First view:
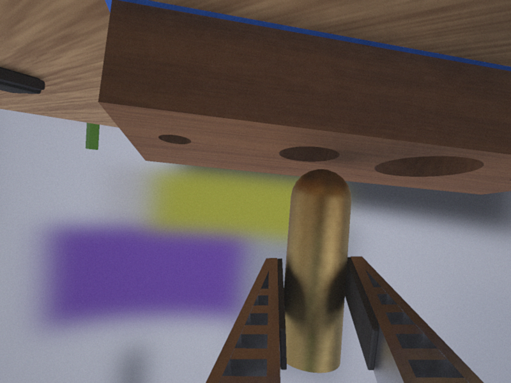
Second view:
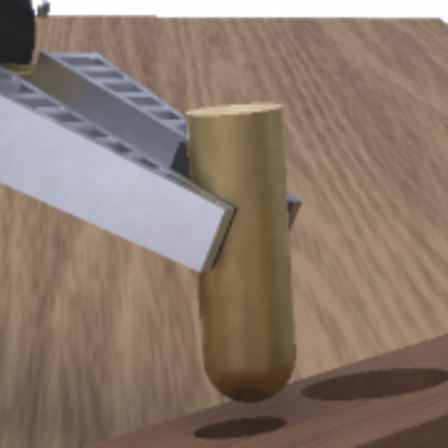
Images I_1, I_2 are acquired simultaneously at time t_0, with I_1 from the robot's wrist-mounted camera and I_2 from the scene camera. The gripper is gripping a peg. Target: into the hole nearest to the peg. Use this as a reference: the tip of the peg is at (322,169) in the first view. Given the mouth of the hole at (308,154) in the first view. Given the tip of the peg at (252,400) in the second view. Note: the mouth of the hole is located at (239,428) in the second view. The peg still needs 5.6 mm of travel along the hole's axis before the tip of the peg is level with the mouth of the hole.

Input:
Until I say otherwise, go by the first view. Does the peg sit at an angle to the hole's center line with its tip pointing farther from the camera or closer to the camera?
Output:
closer

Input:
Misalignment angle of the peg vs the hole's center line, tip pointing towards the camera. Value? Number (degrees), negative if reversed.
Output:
5

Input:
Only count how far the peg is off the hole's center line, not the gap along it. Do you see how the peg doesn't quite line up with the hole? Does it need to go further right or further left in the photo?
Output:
It needs to go further left.

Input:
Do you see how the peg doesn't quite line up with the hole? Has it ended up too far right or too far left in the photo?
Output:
It's ended up too far right.

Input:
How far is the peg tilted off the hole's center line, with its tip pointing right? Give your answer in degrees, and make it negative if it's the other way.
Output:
2

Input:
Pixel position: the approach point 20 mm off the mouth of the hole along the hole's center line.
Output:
(306,205)

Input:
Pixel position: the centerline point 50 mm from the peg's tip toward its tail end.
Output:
(313,297)

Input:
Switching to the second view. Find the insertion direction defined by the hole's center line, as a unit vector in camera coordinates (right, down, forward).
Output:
[0.14, 0.97, 0.20]

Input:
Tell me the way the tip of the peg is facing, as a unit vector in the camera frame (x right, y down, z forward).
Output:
[0.08, 0.96, 0.26]

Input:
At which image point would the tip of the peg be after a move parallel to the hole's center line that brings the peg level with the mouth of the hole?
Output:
(254,422)

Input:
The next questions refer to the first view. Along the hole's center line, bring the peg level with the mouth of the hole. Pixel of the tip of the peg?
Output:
(323,156)

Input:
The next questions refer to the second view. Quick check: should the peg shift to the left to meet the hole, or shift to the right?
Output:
It should shift to the left.
